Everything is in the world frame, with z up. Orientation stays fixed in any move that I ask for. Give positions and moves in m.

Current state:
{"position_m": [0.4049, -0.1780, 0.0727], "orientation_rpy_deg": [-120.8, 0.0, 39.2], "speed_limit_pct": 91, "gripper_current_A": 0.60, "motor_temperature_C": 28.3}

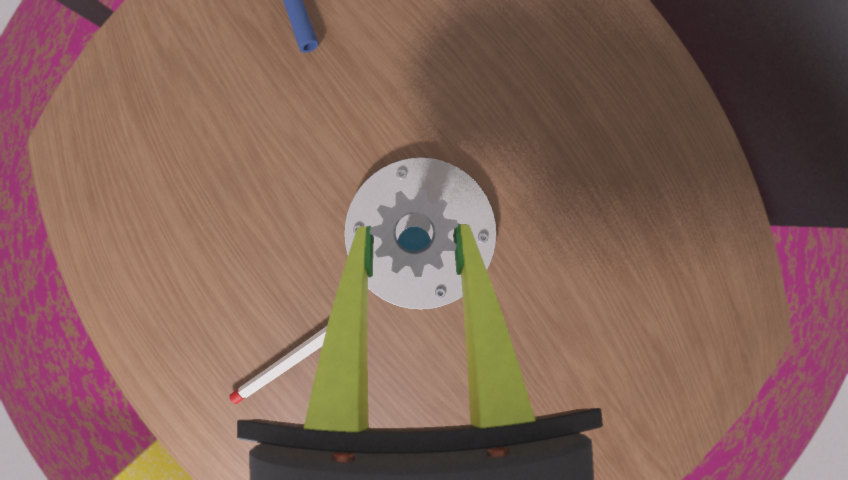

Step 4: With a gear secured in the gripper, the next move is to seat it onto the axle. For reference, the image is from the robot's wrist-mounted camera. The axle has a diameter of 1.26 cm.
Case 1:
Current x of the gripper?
0.4049 m
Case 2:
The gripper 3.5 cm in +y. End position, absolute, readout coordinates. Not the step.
[0.4049, -0.1430, 0.0727]
